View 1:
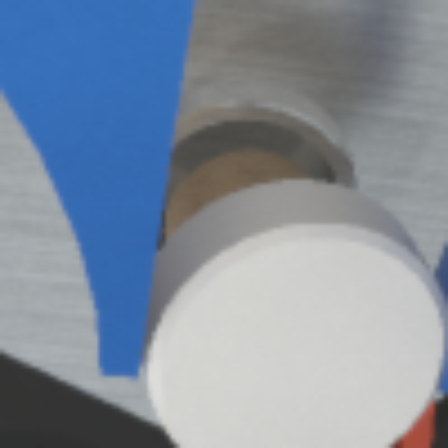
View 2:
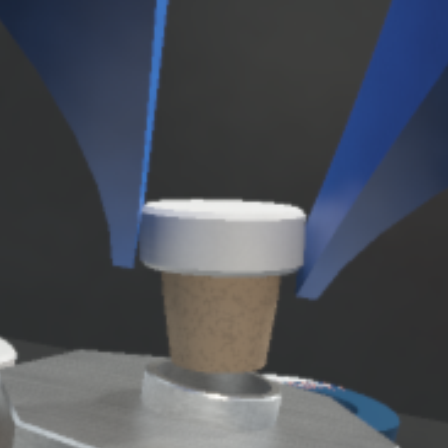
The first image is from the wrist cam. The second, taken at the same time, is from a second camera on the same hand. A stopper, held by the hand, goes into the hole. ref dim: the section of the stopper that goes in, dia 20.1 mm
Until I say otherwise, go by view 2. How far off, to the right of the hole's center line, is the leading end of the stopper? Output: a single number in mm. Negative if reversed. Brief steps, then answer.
Leading end at (218, 361), hole at (214, 377)
Gap along the axis ≈ 2.9 mm
Pushed straight in, it lands at (215, 377)
Its miss has a component of 0.8 px right
Scale that way ≈ 5.7 px/mm
Offset = 0.8 / 5.7 = 0.1 mm
So: 0.1
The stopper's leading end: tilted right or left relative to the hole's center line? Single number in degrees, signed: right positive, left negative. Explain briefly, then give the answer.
Leading end at (218, 361)
20 mm back along its center line: (221, 246)
If it were straight, that would be at (238, 248)
The difference has a component of 16.5 px left
At about 5.87 px/mm, that's 16.5 / 5.87 = 2.8 mm
Its back end leans asin(2.8 / 20) = 8° that way, so its leading end points right
So: 8
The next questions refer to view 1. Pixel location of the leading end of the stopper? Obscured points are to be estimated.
(243, 221)
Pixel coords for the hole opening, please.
(243, 208)
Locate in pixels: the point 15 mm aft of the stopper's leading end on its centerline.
(275, 297)
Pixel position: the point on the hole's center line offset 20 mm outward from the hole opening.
(256, 309)
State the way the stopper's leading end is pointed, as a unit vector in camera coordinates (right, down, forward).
[-0.08, -0.64, 0.77]
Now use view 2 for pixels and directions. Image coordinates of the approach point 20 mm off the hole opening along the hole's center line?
(234, 264)
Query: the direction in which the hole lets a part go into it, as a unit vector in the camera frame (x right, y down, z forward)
[-0.14, 0.95, 0.27]
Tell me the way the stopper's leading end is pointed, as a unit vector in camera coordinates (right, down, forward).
[0.00, 0.97, 0.26]
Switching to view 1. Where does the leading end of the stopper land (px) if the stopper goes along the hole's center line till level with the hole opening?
(241, 208)
